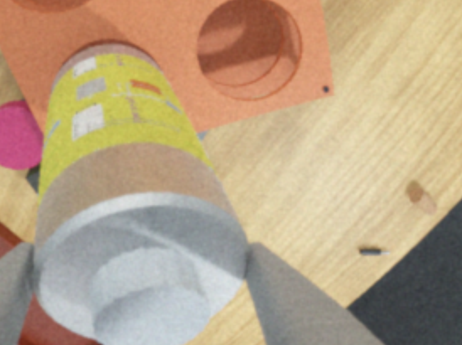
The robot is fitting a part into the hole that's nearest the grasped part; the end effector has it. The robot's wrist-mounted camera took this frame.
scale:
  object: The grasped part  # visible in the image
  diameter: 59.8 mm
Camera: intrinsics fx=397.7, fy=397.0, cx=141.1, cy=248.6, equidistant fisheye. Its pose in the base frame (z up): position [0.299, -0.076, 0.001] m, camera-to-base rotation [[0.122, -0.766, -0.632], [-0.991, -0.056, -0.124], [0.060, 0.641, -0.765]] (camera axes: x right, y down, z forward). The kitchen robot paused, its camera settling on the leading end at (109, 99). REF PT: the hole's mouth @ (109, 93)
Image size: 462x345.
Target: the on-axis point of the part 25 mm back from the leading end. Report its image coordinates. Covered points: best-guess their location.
(113, 120)
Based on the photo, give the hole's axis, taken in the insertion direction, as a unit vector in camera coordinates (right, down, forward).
[-0.06, -0.64, 0.77]
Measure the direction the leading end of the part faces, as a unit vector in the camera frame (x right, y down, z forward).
[-0.14, -0.71, 0.69]
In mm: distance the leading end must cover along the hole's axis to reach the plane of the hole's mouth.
Hard to tell from this far: about 0 to 20 mm. A closer look would help.
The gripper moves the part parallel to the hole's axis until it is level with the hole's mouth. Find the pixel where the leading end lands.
(109, 90)
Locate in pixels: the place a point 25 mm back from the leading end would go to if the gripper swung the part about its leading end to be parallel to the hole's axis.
(108, 116)
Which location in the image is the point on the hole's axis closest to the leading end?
(109, 101)
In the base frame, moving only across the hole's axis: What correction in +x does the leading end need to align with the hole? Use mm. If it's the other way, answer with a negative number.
-1
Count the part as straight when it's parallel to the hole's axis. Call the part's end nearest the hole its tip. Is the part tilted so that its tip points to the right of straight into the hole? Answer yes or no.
no
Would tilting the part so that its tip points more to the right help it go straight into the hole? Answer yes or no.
yes
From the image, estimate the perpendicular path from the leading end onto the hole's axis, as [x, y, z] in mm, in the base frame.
[-1.4, -0.2, 0.0]
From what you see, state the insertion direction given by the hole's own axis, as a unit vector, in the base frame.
[0.00, 0.00, -1.00]
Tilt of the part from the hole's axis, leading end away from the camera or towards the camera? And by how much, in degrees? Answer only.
5° towards
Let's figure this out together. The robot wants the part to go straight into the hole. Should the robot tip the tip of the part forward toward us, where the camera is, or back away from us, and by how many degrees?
Back away from us, 5 degrees.
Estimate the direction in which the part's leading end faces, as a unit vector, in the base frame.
[0.08, 0.09, -0.99]
